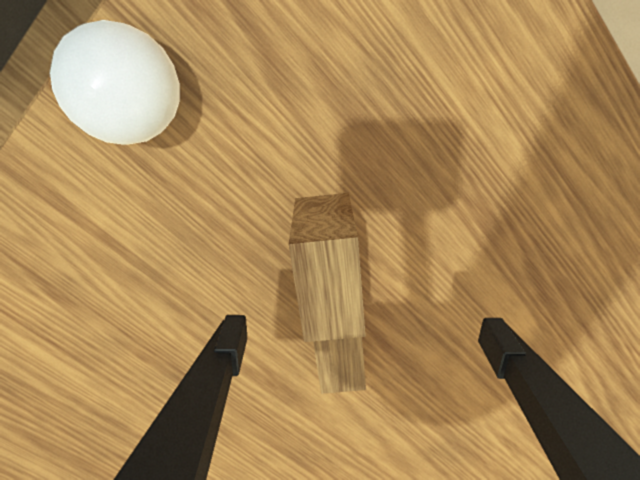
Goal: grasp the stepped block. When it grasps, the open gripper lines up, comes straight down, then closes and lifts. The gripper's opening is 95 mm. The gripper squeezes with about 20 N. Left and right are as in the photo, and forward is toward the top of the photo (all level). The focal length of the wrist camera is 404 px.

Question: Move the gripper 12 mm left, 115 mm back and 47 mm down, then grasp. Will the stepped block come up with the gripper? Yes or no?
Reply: No

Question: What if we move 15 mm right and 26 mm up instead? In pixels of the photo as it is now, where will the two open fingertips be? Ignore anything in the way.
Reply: [277, 373] and [547, 375]

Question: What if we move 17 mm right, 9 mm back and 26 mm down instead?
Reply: [292, 306] and [491, 309]
